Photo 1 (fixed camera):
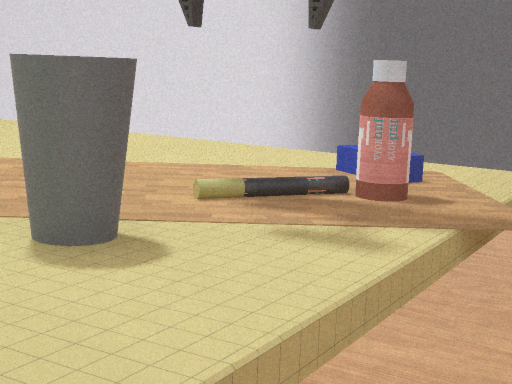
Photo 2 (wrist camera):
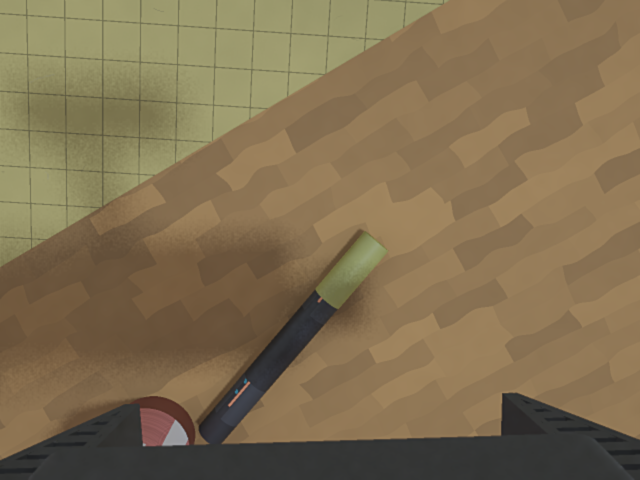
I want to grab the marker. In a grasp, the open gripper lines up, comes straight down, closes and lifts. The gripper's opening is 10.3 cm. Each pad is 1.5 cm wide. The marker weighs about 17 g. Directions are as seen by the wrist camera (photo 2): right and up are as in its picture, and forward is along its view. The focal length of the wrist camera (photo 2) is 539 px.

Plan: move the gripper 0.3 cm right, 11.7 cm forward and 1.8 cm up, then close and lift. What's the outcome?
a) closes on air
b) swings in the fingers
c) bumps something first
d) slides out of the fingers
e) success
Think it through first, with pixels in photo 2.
Open fingertips: (225, 310) and (429, 304)
Their height above the table: 2.1 cm
Way in: clear.
Between the pads: nothing. They close 0.5 cm short of it.
Answer: a
